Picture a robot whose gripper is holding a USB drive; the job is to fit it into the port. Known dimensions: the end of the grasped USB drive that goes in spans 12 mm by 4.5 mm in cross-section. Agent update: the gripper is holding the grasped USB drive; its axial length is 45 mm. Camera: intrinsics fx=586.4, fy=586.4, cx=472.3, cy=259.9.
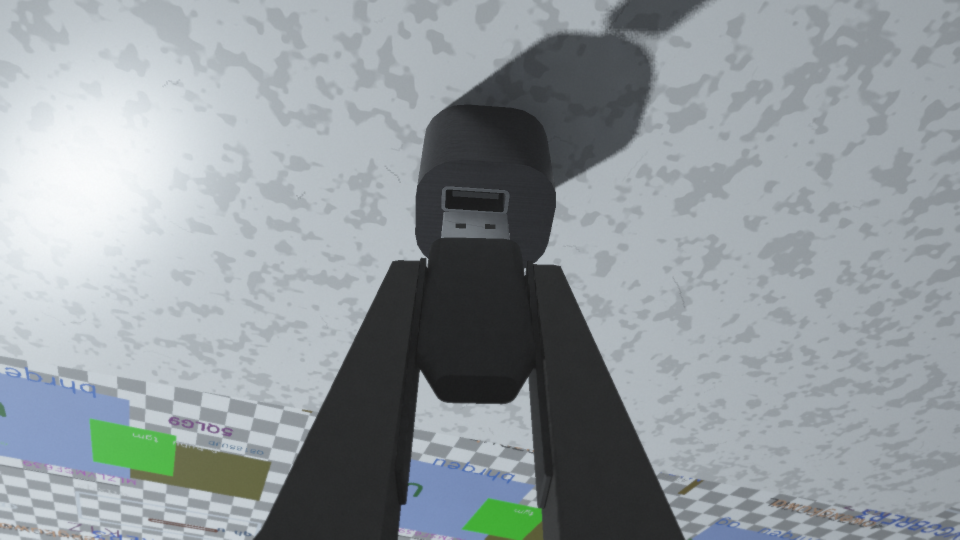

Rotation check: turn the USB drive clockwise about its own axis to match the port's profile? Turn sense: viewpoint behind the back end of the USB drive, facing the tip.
yes
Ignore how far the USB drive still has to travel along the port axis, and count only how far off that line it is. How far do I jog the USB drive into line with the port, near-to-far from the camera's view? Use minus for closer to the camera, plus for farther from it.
+3.1 mm
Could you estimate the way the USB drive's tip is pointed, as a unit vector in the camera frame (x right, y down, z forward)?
[0.00, -0.52, 0.85]
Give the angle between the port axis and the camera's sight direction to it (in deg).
36.0°
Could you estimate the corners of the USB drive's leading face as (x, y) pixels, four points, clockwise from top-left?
[443, 211], [507, 212], [505, 233], [443, 232]
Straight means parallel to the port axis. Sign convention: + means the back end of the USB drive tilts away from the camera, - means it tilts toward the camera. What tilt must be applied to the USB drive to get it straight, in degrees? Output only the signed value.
+10.5
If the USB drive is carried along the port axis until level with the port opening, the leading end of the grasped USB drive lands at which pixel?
[475, 188]
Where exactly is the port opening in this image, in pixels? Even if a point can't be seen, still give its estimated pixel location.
[475, 200]
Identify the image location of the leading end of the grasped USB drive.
[475, 222]
